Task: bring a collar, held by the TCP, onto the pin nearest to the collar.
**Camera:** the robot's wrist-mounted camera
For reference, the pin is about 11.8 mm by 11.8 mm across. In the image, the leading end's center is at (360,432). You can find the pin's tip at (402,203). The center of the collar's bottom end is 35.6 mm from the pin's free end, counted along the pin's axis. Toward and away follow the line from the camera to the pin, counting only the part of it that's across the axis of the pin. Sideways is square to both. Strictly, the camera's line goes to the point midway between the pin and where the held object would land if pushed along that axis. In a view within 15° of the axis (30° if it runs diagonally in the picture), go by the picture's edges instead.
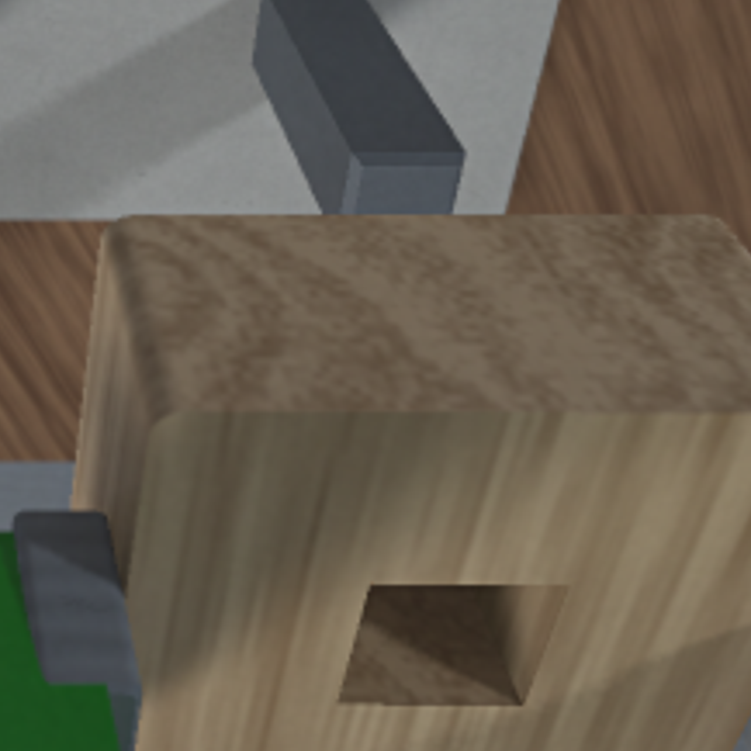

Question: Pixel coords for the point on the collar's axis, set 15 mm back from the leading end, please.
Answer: (425,590)

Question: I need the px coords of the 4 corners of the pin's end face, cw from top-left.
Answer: (363,166), (458,166), (441,240), (348,240)

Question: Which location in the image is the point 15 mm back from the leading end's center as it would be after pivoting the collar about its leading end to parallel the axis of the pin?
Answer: (424,587)

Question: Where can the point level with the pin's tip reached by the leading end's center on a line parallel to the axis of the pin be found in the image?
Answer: (253,176)

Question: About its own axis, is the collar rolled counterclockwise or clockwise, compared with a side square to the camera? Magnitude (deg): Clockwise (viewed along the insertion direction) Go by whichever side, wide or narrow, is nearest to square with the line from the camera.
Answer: Clockwise, 25°

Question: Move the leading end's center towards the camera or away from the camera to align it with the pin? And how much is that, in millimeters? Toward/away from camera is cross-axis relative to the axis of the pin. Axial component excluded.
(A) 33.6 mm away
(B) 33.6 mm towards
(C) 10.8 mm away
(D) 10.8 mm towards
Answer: C

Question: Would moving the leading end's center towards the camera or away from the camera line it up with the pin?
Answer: Away

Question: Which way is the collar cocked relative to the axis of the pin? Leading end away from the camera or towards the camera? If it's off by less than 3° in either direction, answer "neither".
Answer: neither

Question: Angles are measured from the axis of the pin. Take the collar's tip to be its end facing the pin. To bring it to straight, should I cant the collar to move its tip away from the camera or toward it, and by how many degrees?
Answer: Tip away from the camera, 2°

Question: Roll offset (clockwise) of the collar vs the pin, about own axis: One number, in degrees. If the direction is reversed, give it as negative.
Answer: 1

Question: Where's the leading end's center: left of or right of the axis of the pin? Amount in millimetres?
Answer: Left, 12.4 mm

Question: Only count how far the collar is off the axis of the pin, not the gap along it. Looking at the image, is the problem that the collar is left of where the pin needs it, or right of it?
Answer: It's left of it.
